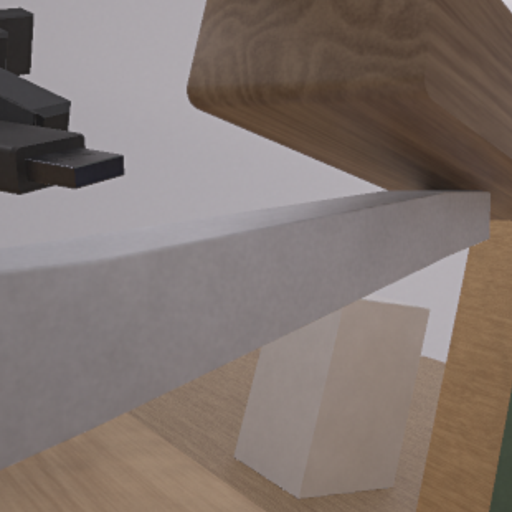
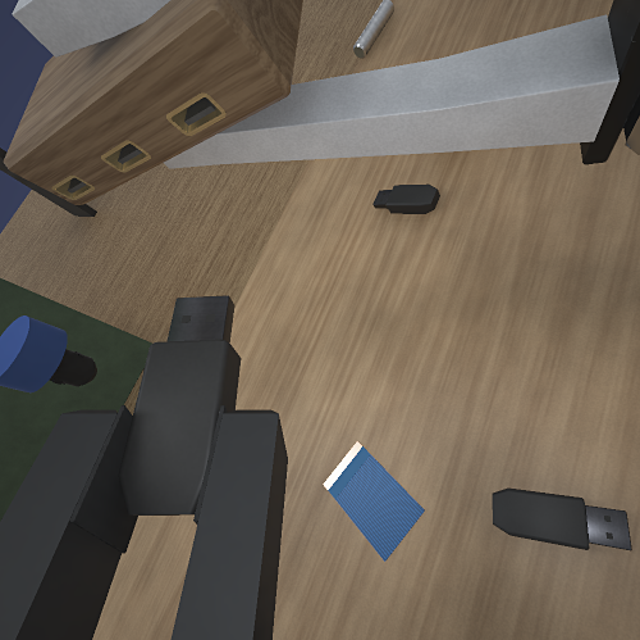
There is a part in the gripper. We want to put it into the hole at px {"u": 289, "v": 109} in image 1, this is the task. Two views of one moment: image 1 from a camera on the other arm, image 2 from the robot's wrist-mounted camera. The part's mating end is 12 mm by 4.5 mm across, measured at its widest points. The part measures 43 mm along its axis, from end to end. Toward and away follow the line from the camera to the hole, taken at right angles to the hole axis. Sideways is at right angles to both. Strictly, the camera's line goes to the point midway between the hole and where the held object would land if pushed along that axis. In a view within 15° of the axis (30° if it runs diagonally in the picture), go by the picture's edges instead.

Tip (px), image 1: [100, 171]
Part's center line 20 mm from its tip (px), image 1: [22, 157]
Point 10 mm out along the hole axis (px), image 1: [246, 111]
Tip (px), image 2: [206, 301]
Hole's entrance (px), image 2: [195, 115]
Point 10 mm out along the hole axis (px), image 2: [187, 149]
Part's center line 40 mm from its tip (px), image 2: [171, 496]
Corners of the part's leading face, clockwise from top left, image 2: [176, 297], [229, 294], [235, 305], [184, 307]
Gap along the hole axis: 4.3 cm
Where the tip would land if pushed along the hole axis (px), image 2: [235, 148]
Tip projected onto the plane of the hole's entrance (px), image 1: [273, 172]

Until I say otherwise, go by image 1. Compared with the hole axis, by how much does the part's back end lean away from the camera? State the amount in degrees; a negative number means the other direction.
-7

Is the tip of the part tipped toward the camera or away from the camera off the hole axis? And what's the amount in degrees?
Away, 7°

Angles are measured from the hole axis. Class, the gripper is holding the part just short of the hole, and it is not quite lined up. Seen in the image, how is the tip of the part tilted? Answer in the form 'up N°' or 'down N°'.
down 8°

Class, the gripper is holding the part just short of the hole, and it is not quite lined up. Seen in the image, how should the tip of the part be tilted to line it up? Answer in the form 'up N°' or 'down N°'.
up 8°

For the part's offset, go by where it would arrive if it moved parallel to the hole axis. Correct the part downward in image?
No

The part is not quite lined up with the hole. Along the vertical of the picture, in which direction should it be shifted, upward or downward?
Upward

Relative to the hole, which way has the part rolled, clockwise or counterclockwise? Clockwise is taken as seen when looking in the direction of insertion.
Clockwise

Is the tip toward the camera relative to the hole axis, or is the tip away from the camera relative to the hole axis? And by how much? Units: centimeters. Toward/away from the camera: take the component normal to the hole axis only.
Toward, 0.4 cm

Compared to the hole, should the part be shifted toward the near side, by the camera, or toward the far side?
Toward the far side, 4 mm.

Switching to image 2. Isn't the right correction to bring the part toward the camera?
Yes

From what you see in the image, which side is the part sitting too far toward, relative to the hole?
The right

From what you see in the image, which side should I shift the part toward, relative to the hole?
The left
